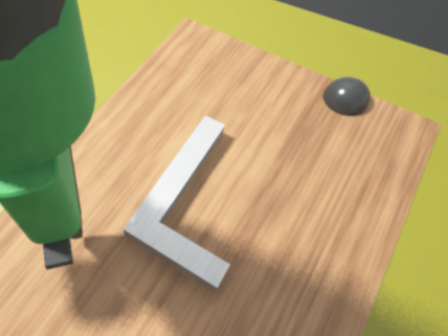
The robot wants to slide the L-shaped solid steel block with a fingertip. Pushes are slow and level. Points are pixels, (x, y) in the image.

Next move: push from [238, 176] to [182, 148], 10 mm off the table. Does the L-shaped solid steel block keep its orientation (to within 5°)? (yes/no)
no
